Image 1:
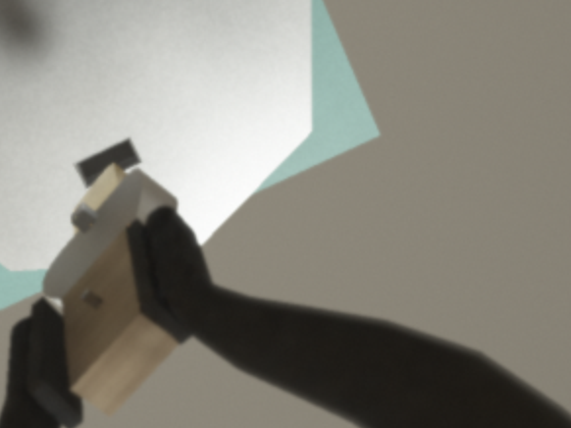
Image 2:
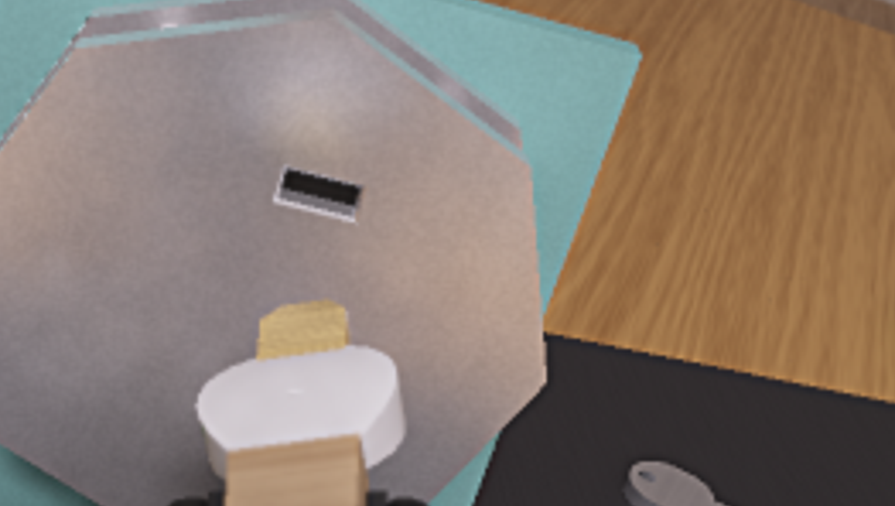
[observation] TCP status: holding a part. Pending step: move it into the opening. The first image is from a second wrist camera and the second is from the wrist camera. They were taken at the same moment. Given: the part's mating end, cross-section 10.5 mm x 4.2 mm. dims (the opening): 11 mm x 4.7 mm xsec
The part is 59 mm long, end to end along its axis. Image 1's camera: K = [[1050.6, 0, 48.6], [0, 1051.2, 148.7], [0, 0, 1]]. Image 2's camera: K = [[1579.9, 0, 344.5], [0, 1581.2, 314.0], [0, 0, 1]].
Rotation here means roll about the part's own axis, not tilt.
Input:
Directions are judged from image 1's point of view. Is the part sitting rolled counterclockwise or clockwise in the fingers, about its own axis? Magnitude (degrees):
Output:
9° counterclockwise

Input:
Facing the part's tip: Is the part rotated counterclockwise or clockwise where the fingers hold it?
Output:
Clockwise
